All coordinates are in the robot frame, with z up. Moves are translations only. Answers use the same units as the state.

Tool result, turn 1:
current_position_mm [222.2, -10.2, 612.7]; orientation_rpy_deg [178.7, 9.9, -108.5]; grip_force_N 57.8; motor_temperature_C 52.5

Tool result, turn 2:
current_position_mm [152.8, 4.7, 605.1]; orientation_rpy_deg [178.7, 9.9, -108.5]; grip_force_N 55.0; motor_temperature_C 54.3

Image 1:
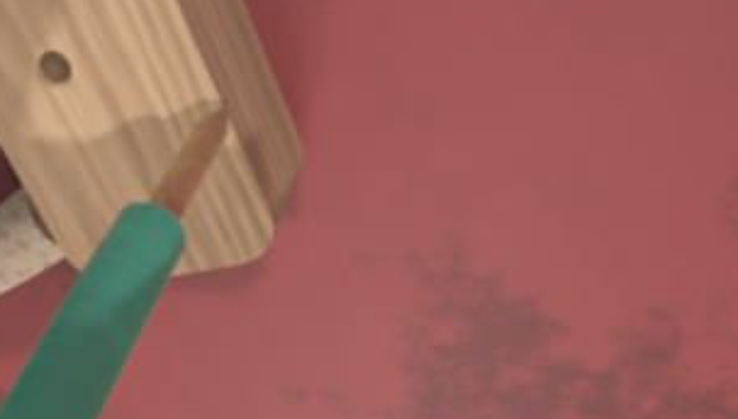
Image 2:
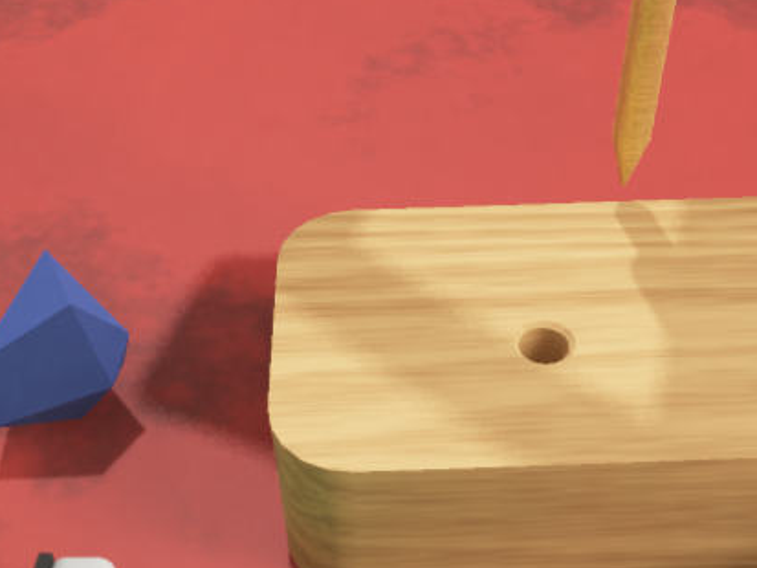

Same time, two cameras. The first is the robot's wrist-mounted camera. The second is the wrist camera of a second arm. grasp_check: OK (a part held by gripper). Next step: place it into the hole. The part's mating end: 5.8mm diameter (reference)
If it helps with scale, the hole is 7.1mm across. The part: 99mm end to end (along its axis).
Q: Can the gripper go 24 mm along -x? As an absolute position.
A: [128.8, 4.7, 605.1]
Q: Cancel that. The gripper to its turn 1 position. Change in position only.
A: [69.4, -14.9, 7.6]
